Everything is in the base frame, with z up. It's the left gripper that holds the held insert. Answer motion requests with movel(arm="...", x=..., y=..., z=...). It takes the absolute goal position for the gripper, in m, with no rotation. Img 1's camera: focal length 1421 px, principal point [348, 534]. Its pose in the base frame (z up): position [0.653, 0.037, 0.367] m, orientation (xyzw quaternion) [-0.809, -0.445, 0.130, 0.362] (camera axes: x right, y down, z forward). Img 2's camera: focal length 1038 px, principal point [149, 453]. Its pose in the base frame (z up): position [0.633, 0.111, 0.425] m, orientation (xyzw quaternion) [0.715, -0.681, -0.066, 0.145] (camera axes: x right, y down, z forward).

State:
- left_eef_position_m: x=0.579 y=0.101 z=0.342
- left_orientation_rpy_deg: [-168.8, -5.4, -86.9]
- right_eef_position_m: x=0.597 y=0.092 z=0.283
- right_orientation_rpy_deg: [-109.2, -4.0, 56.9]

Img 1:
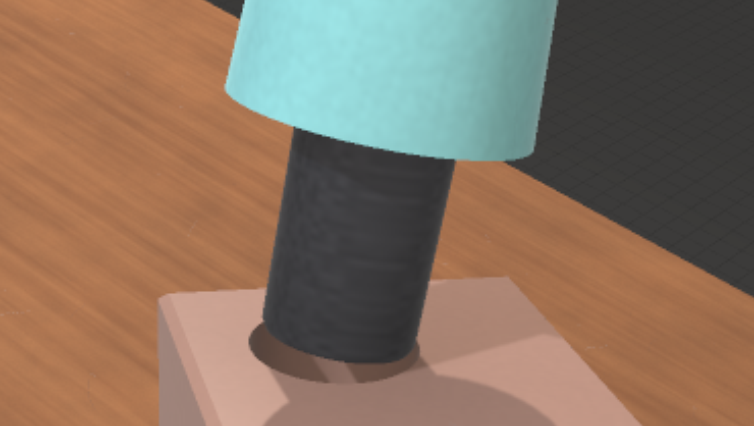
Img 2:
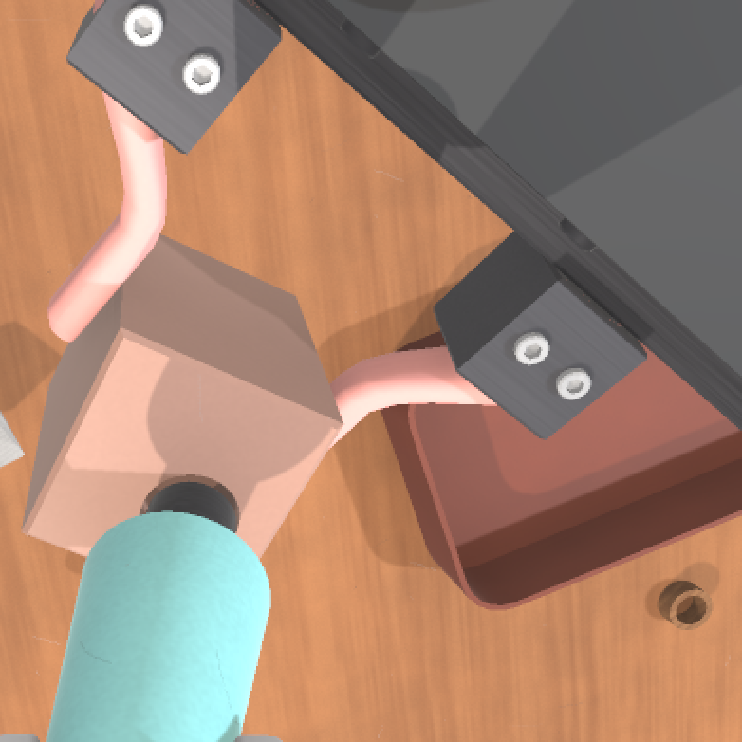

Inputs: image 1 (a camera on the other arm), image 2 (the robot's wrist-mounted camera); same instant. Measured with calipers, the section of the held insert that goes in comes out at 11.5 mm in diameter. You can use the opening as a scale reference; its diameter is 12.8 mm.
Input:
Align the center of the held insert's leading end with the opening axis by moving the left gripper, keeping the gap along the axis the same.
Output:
movel(arm="left", x=0.578, y=0.101, z=0.342)

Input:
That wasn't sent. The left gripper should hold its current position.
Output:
movel(arm="left", x=0.579, y=0.101, z=0.342)
